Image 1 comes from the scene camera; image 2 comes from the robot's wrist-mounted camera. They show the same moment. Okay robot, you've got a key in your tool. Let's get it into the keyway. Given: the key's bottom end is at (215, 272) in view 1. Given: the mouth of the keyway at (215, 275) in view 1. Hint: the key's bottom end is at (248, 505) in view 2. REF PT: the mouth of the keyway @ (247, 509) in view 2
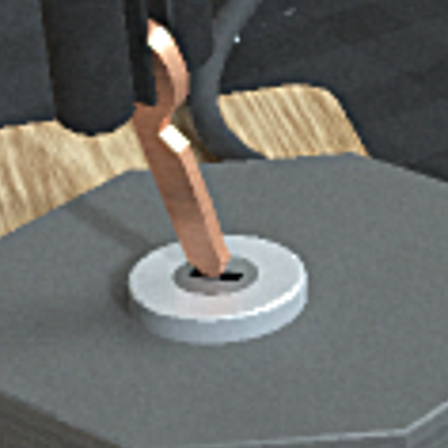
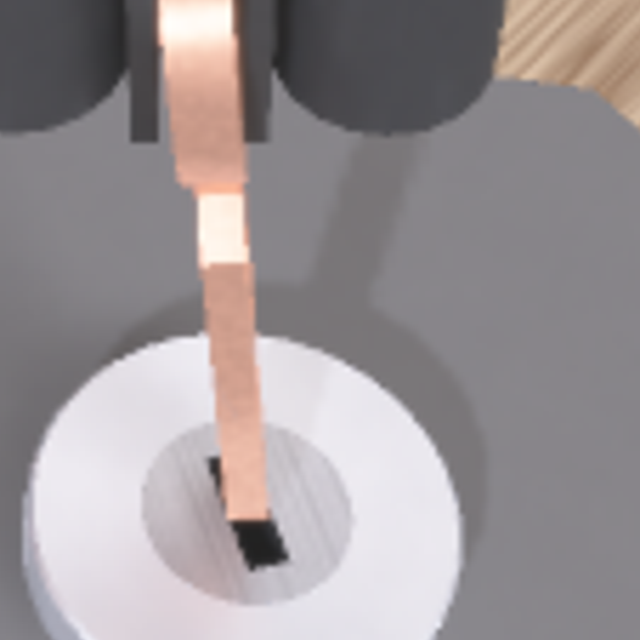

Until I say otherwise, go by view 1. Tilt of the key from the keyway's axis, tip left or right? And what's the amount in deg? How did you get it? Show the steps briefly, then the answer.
Tip at (215, 272)
30 mm back along its center line: (157, 124)
If it were straight, that would be at (204, 111)
The difference has a component of 48.1 px left
At about 6.02 px/mm, that's 48.1 / 6.02 = 8.0 mm
Its rear end leans asin(8.0 / 30) = 15° that way, so its tip points right
Answer: 15° right
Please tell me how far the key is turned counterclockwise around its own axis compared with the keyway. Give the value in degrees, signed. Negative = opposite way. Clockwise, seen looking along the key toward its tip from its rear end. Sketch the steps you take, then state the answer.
Across its tip, its midline runs from (211, 276) to (220, 267)
Matched to the keyway, that would run from (213, 276) to (218, 267)
So it's rolled about 19° clockwise
Answer: -19
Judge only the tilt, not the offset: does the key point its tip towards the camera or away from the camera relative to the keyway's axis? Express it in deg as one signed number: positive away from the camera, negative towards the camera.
2
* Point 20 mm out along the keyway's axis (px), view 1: (208, 169)
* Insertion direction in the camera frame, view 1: [0.08, 0.84, 0.54]
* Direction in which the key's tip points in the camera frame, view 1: [0.34, 0.77, 0.54]
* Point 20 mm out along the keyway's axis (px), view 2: (295, 340)
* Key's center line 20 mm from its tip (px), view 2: (229, 290)
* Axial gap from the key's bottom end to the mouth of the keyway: 0.7 mm
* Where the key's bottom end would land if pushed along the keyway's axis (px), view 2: (247, 510)
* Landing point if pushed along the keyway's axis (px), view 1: (216, 275)
